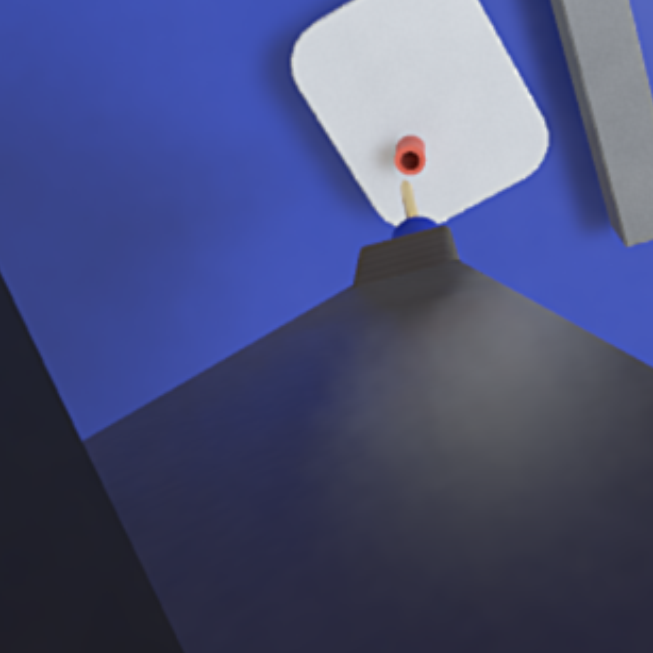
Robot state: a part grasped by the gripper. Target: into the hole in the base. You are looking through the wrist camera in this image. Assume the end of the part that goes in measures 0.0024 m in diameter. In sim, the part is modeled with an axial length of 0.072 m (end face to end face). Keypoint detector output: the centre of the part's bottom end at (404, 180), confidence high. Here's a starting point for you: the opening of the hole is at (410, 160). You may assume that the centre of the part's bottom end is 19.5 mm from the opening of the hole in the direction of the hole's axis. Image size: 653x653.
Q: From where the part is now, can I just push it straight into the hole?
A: No. Tilt the part's rear end 6° left, pivoting on its tip. Move the part 1.0 mm right and 2.9 mm away from the camera. Then push it straight in.
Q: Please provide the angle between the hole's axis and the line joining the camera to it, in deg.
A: 19°
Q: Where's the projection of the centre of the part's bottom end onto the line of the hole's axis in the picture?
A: (408, 193)
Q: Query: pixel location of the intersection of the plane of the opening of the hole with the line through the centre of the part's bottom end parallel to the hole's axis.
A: (406, 148)
